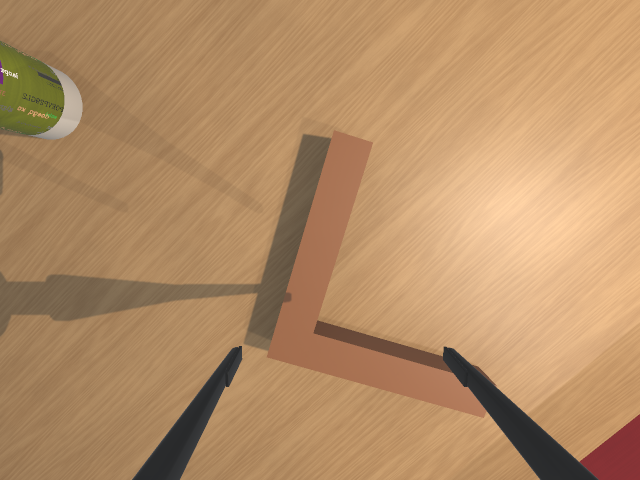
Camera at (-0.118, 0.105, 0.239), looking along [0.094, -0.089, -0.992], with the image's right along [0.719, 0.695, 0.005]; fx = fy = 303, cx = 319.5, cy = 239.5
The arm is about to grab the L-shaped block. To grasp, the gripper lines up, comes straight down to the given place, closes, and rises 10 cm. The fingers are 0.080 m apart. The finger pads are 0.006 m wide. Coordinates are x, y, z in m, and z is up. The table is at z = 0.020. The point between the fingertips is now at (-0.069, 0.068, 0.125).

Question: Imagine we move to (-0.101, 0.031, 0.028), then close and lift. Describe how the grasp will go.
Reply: A finger hits the L-shaped block on the way in.

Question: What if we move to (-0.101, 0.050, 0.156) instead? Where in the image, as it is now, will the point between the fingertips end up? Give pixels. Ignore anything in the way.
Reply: (230, 376)

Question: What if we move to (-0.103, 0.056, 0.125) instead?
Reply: (258, 318)

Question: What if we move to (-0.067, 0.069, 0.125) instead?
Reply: (348, 354)

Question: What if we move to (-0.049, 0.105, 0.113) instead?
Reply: (431, 310)

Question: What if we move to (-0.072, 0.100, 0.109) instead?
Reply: (383, 280)

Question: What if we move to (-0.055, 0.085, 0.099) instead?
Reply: (382, 320)

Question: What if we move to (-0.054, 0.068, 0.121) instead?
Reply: (367, 371)

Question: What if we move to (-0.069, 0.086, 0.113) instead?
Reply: (369, 310)
